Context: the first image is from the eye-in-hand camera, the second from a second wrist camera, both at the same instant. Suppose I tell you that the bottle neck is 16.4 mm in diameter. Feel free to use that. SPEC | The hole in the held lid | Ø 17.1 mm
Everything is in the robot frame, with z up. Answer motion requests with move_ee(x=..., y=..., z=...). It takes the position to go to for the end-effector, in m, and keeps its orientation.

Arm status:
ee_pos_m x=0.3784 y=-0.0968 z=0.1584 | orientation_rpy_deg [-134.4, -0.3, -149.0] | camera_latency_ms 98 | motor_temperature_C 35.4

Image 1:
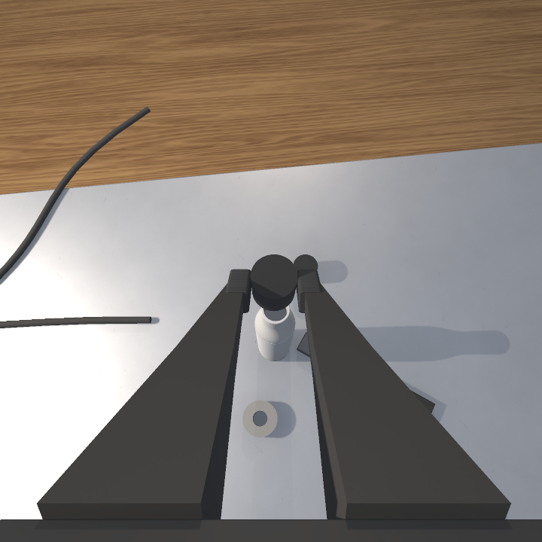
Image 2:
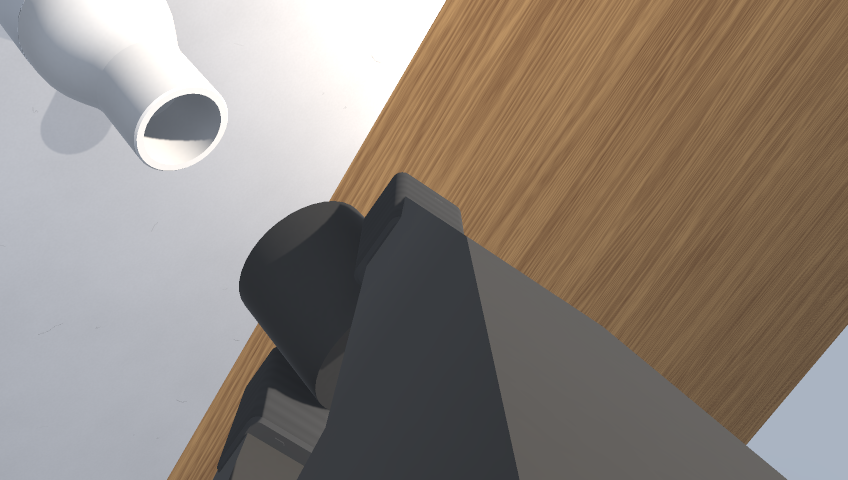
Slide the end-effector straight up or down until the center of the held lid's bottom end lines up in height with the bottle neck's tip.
move_ee(x=0.3784, y=-0.0968, z=0.1232)
